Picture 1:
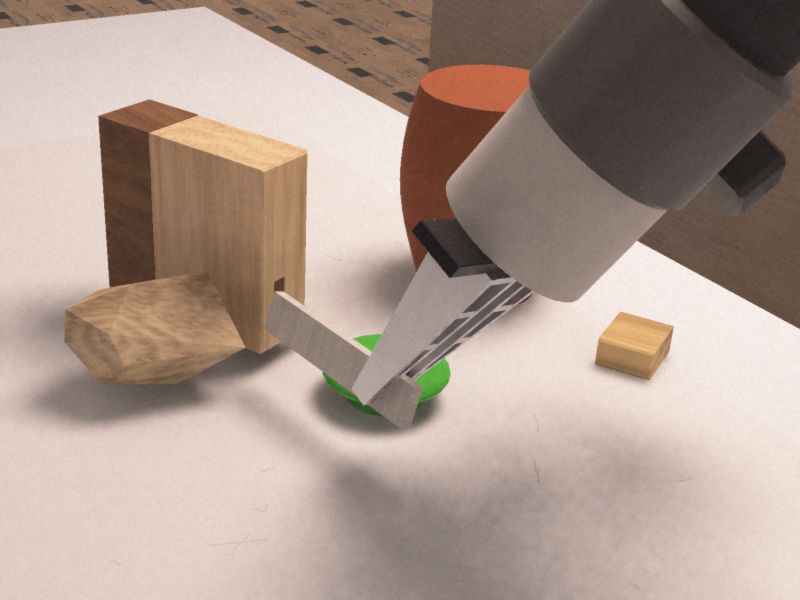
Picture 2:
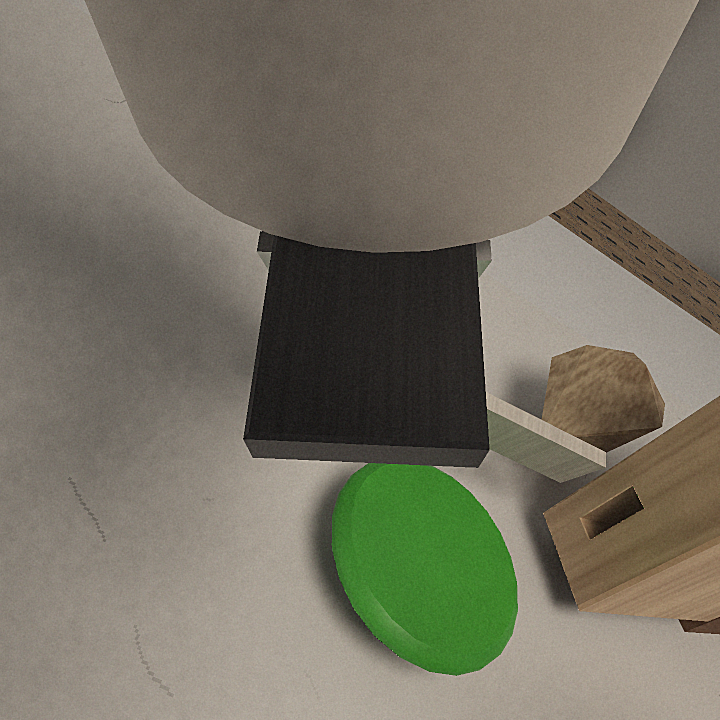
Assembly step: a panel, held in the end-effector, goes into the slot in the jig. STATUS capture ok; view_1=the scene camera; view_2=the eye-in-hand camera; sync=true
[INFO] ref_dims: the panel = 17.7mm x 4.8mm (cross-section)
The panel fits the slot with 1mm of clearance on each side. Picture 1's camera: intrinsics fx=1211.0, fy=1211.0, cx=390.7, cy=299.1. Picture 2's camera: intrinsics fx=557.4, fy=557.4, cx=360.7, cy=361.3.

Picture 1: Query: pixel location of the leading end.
(273, 310)
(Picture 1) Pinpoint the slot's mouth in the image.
(279, 299)
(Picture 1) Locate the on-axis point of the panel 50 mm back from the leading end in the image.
(344, 360)
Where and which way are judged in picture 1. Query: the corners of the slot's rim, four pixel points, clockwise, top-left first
(274, 282), (284, 276), (284, 316), (274, 321)
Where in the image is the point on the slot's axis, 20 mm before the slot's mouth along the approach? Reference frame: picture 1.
(315, 313)
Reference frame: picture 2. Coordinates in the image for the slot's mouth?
(610, 513)
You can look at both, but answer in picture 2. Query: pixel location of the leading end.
(582, 468)
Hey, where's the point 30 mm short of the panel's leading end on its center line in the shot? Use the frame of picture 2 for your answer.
(500, 427)
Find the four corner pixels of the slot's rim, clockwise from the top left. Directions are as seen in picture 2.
(580, 517), (632, 485), (643, 508), (589, 539)
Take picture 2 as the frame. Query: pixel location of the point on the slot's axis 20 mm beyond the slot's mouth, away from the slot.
(561, 503)
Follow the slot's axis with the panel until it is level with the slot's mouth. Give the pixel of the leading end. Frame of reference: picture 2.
(598, 472)
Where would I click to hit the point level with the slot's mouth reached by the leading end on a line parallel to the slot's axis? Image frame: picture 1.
(261, 305)
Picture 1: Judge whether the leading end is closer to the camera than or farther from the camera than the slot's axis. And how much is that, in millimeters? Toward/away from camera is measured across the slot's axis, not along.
Closer, 11 mm
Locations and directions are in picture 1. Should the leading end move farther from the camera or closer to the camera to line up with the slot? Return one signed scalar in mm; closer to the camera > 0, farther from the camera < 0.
-11
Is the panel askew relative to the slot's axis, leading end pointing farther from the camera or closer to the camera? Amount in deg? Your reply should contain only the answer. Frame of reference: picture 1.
Farther, 11.8 deg
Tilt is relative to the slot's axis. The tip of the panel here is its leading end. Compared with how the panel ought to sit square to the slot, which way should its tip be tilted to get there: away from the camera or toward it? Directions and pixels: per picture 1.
Toward it
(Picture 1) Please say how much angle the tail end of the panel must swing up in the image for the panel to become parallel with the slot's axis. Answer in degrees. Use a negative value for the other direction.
9.3
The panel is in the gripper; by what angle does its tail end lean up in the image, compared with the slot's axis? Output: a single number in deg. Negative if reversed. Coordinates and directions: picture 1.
-9.3
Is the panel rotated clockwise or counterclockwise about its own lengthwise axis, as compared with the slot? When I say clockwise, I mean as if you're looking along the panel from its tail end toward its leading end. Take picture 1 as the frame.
Clockwise
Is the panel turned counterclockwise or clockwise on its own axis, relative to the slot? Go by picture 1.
Clockwise
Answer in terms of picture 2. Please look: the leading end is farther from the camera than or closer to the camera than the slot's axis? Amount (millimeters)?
Farther, 6 mm
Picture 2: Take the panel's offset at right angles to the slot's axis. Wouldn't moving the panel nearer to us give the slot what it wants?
Yes
